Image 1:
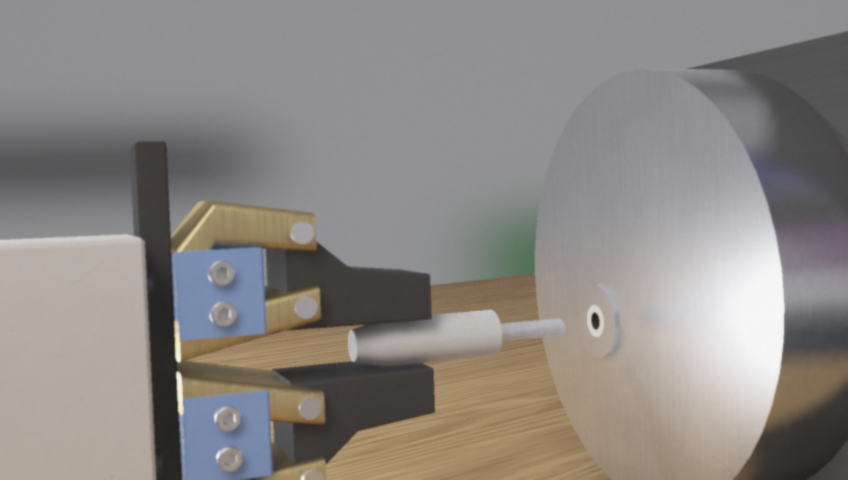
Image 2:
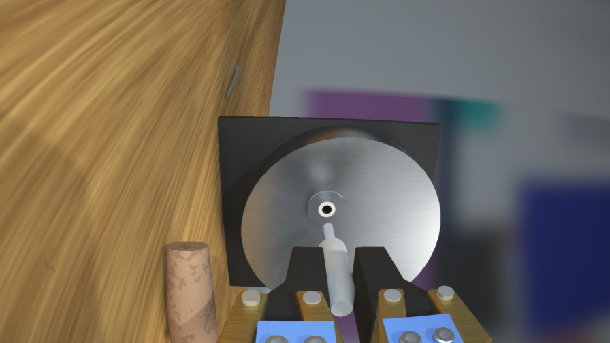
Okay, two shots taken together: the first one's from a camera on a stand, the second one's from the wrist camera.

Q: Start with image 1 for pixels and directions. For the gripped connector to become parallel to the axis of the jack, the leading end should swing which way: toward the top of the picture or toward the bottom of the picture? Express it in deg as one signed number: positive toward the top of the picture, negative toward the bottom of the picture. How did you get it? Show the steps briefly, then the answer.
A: Leading end at (562, 326)
50 mm back along its center line: (358, 345)
If it were straight, that would be at (358, 345)
The difference has a component of 0.0 px toward the bottom of the picture
At about 4.63 px/mm, that's 0.0 / 4.63 = 0.0 mm
Its rear end leans asin(0.0 / 50) = 0° that way
=> 0
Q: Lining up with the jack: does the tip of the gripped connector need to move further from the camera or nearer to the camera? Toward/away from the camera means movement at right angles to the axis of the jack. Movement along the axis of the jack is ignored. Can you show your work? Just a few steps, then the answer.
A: Image 1: leading end at (562, 326), jack at (595, 321)
Image 2: leading end at (327, 226), jack at (326, 209)
Let g be the gap along the axis, d the offset away from image 1's camera, and s the offset downward in image 1
s ≈ 0.7 mm
In image 1 it looks 7.8 mm out along the axis: 0.87 g + 0.5 d = 7.8
In image 2 it looks 7.1 mm out along the axis: 0.46 g - 0.89 d - 0.06 s = 7.1
Solving: g = 10.5 mm, d = -2.6 mm
=> Further
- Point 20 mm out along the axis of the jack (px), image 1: (520, 327)
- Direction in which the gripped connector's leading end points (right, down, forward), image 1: [0.94, -0.05, 0.35]
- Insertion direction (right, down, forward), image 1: [0.94, -0.05, 0.35]
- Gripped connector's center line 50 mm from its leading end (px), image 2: (341, 305)
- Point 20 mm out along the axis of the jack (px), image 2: (331, 232)
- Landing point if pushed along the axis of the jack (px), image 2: (325, 214)
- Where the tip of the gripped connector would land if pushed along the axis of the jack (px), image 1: (601, 323)
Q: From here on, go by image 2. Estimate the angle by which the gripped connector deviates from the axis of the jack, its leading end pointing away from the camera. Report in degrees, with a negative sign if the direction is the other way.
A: 0
